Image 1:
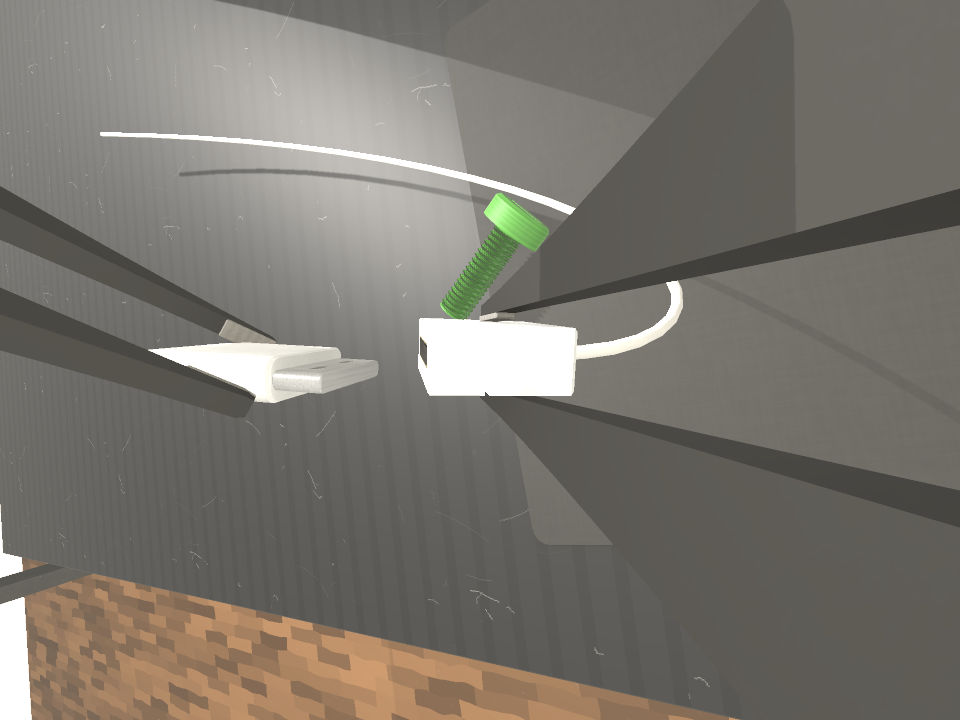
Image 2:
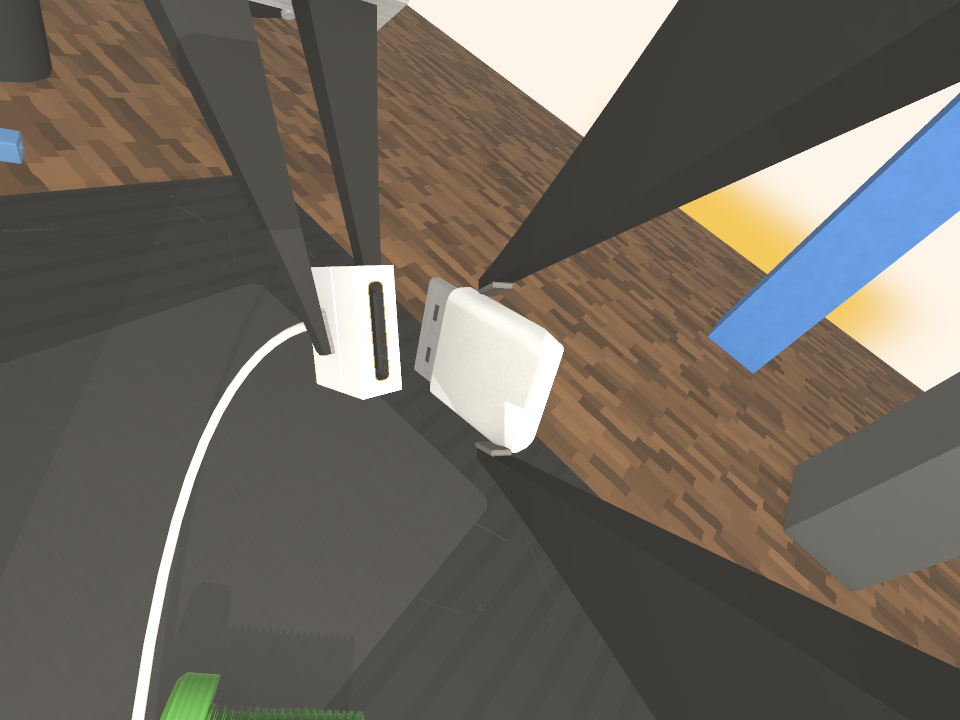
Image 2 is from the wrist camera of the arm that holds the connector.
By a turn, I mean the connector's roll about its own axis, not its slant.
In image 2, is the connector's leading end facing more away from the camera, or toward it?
Away
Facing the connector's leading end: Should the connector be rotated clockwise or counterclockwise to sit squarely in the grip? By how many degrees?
13° counterclockwise
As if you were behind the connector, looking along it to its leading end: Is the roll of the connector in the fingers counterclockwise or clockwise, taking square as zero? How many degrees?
13° counterclockwise
